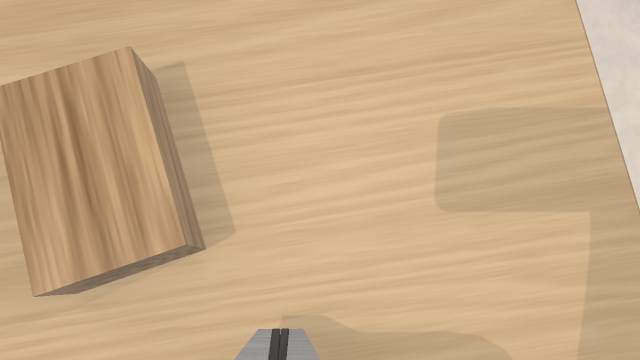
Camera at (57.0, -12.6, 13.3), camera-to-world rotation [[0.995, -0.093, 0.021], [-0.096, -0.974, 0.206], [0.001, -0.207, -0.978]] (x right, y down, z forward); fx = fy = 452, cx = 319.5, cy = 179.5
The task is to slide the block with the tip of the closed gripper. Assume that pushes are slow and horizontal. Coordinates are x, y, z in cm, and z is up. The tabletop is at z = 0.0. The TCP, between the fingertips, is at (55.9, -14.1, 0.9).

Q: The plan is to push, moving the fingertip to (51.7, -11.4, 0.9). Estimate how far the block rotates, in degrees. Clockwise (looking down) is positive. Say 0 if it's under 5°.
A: 14
